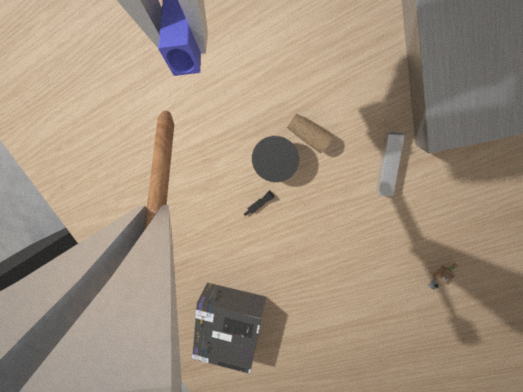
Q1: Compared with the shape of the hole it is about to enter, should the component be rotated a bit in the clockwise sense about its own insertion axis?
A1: No
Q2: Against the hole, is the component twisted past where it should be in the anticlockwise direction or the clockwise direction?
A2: clockwise
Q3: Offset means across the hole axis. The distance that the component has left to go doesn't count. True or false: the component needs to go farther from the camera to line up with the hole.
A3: False
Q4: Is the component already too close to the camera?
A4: No
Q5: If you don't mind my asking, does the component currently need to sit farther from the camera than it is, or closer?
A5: closer
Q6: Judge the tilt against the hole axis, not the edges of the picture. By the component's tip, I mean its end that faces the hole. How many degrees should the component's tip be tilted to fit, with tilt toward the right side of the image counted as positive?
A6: -2.2°
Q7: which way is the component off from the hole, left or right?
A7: left
